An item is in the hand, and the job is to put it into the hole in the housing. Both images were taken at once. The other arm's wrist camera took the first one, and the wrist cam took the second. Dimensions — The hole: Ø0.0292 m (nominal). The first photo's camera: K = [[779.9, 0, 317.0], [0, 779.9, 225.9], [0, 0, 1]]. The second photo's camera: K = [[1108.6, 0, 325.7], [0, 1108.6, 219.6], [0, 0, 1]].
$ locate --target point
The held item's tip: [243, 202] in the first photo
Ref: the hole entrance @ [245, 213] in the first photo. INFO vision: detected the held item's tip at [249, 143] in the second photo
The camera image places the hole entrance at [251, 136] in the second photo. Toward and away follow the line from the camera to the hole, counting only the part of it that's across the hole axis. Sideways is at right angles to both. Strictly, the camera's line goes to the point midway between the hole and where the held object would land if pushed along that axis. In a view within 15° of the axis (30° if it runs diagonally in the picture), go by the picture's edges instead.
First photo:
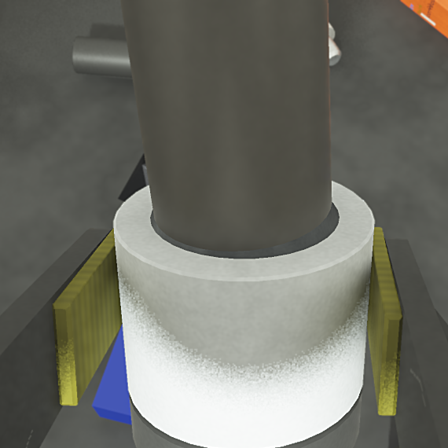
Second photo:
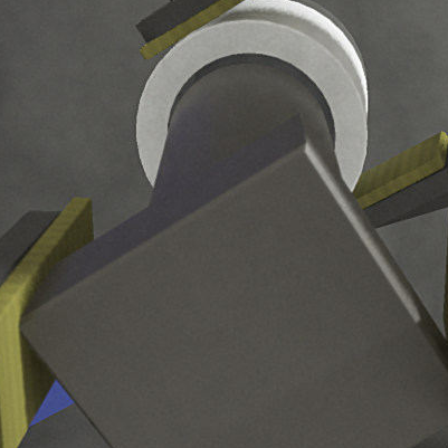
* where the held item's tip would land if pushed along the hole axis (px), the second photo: [249, 140]
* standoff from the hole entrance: 2 mm

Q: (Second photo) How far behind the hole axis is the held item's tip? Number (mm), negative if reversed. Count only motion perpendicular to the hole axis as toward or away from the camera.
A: 1

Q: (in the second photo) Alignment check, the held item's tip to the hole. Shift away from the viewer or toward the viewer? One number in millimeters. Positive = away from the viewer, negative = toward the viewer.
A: -1
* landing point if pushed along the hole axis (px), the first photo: [243, 212]
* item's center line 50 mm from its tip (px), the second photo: [250, 243]

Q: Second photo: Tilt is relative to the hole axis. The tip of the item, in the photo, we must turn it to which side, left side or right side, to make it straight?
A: right

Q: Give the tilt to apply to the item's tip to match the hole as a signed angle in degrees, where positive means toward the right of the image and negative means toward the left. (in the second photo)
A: +6°
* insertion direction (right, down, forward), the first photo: [-0.03, 0.90, 0.44]
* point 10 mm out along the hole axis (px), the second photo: [245, 152]
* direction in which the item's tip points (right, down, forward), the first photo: [0.03, 0.85, 0.52]
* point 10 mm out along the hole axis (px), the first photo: [245, 153]
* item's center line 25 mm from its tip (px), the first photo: [229, 46]
